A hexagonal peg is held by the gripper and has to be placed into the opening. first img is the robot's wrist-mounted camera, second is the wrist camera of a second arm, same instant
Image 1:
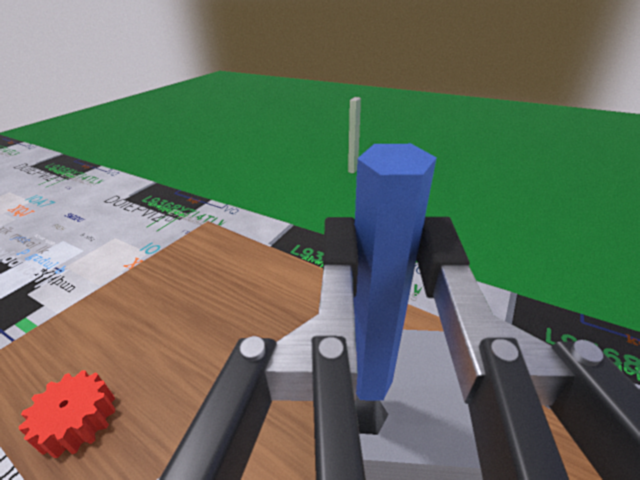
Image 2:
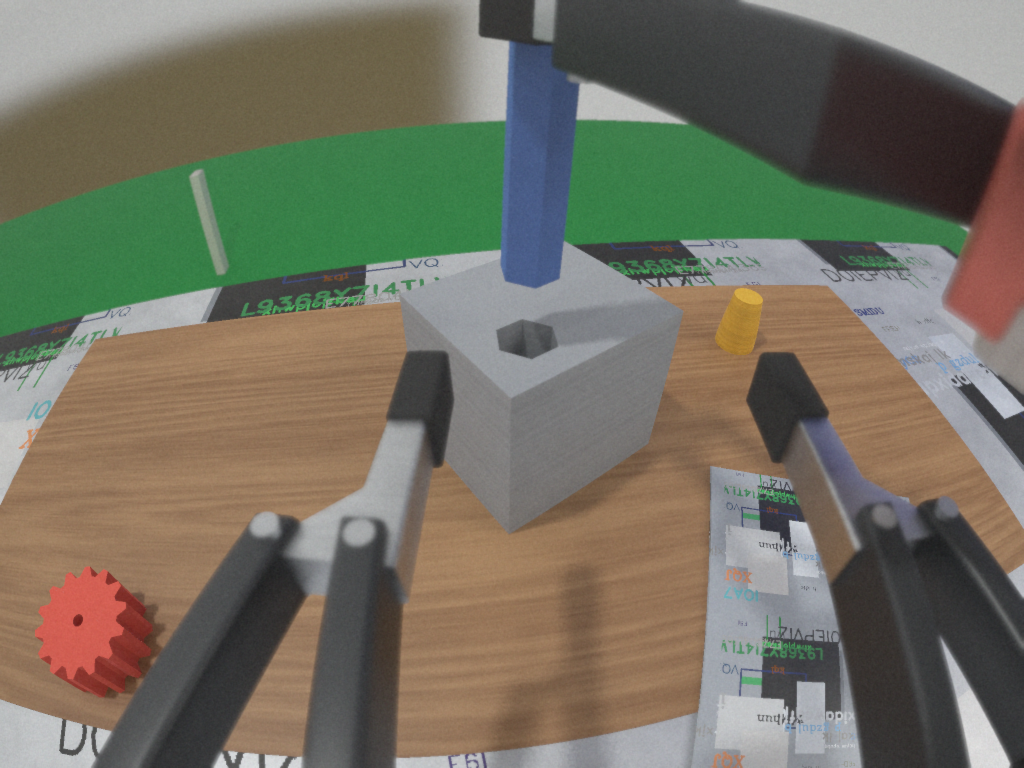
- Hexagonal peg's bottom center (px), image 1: [370, 381]
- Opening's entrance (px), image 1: [364, 412]
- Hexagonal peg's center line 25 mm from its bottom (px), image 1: [374, 347]
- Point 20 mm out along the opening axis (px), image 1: [366, 389]
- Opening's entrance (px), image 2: [526, 338]
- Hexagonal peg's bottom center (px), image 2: [529, 271]
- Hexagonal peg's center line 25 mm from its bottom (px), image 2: [534, 197]
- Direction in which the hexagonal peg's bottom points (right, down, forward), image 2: [-0.04, 0.72, 0.69]
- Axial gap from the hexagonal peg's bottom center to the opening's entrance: 24.3 mm
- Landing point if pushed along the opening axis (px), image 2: [527, 334]
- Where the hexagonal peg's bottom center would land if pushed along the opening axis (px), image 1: [367, 410]
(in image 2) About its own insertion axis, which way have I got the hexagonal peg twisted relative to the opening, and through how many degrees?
Counterclockwise, through 3 degrees.
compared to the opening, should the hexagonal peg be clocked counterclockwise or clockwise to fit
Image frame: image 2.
clockwise
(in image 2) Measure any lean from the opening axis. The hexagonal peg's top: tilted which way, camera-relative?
Toward the camera.
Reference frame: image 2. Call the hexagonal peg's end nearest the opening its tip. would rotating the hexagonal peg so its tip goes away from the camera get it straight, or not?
no
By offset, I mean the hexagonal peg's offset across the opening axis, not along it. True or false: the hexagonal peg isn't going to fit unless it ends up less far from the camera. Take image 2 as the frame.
True
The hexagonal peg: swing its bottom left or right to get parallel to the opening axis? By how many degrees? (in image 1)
0°
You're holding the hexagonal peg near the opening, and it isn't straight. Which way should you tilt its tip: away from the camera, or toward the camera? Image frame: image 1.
toward
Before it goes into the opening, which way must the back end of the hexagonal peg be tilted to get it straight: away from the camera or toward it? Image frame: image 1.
The back end must be tilted 3° away from the camera.
